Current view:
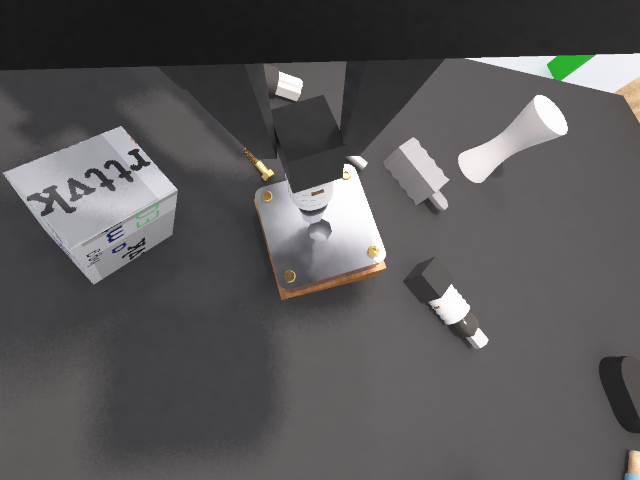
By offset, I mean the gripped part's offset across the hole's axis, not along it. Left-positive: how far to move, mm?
-3.5 mm
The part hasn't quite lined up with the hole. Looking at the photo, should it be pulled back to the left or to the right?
It should be pulled back to the right.
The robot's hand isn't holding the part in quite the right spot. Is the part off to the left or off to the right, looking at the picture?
It's off to the left.
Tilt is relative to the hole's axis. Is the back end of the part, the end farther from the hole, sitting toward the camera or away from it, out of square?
Away from it
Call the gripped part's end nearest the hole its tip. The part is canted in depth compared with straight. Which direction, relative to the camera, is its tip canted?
Toward the camera
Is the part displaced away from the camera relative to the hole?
Yes
